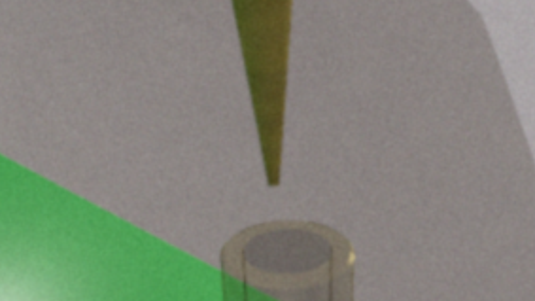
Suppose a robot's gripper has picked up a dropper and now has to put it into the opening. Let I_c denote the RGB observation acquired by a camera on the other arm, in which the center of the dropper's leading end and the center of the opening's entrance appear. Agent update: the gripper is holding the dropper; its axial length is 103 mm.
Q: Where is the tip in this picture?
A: x=273, y=184
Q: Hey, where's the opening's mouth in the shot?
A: x=287, y=250
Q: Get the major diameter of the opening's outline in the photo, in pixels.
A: 89 px
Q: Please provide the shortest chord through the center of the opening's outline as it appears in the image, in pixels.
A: 45 px
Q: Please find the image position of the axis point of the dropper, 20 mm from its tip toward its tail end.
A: x=264, y=35
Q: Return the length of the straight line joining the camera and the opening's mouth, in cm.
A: 10.5 cm
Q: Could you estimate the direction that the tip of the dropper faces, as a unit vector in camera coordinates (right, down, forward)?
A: [0.06, 0.89, 0.46]
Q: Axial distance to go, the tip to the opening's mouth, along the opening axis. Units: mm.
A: 2.8 mm
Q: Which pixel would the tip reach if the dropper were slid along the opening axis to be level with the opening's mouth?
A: x=274, y=203
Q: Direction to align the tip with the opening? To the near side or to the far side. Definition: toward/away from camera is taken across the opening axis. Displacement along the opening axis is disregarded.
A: Near side
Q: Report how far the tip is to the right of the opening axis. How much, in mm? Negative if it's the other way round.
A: -1.4
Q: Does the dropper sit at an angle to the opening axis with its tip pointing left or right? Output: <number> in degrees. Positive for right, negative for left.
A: 1.6
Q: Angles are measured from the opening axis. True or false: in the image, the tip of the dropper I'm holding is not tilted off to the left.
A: True
